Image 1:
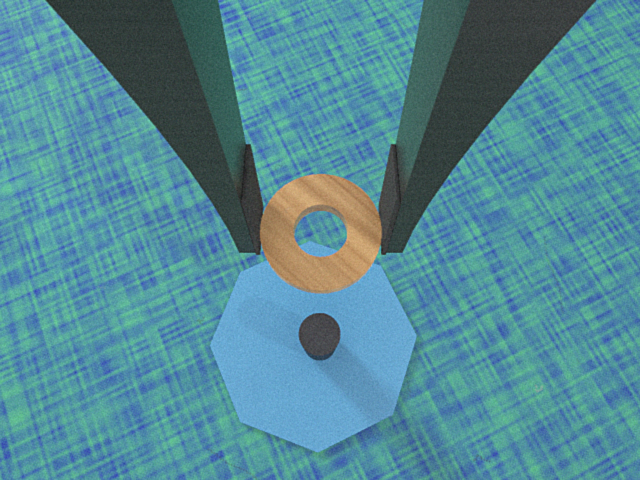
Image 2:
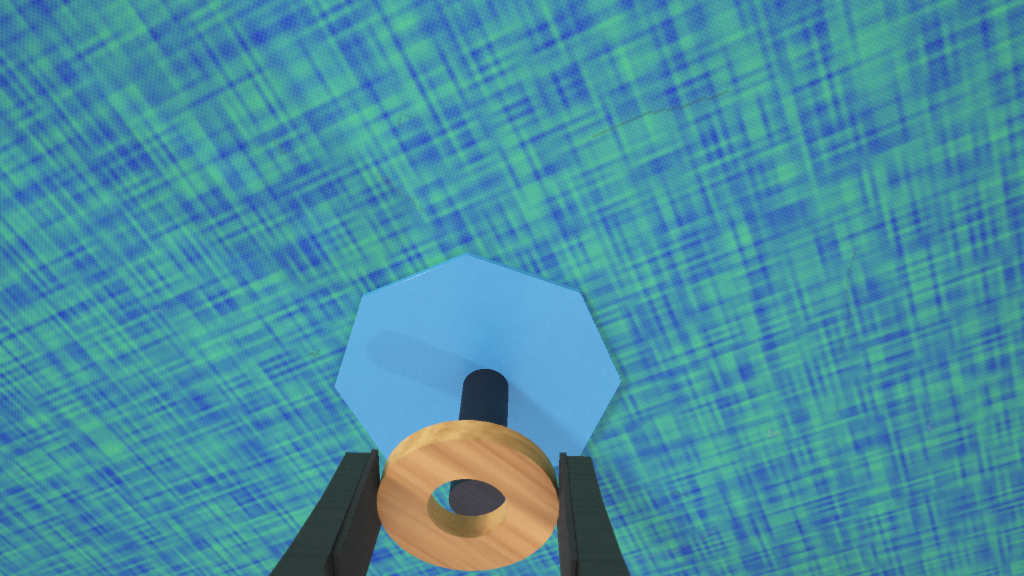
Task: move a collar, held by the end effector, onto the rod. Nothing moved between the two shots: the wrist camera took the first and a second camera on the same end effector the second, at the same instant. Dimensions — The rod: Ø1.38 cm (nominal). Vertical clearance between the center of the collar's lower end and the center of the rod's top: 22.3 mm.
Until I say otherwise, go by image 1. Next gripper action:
Shift the collar 27 mm toward the bottom of the picture. Then guide it straight on.
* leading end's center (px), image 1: (320, 235)
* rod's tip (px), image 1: (319, 333)
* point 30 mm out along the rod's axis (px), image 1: (319, 323)
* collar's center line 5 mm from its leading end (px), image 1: (320, 230)
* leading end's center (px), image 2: (469, 487)
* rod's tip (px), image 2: (476, 500)
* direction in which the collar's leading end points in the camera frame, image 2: [0.02, -0.49, 0.87]
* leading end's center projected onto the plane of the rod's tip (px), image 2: (476, 414)
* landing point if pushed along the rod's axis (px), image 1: (320, 254)

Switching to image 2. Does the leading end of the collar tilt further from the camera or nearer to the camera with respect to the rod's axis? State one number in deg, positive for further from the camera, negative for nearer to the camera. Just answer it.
0
